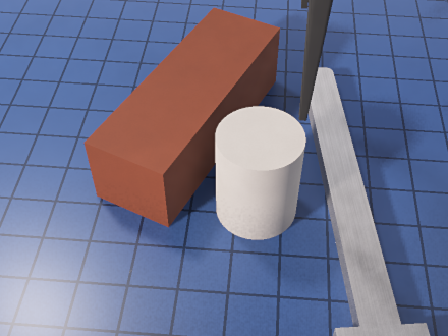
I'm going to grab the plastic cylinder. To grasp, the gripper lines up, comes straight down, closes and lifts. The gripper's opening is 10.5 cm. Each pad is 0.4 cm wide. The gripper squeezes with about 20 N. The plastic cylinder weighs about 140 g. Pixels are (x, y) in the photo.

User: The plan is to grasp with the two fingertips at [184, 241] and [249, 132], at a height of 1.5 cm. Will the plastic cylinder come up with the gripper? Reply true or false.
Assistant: false
